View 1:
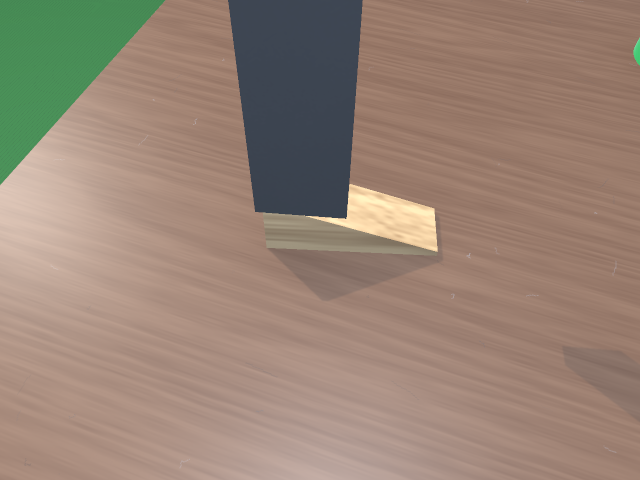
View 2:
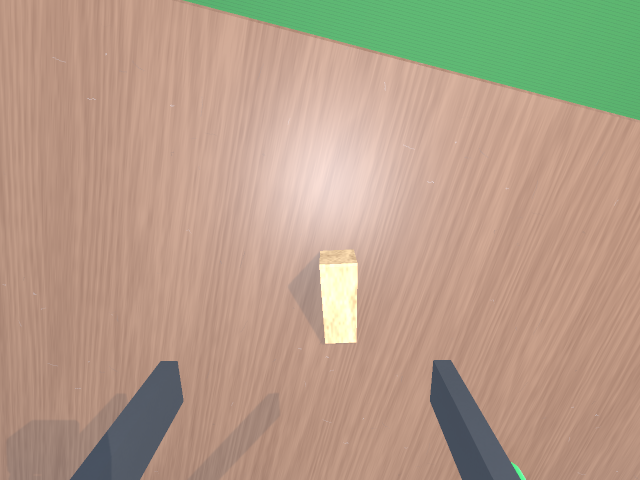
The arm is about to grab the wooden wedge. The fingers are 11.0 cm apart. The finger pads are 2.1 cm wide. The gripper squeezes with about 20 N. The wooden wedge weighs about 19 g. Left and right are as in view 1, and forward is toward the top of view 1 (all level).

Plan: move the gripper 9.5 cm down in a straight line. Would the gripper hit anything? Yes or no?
No
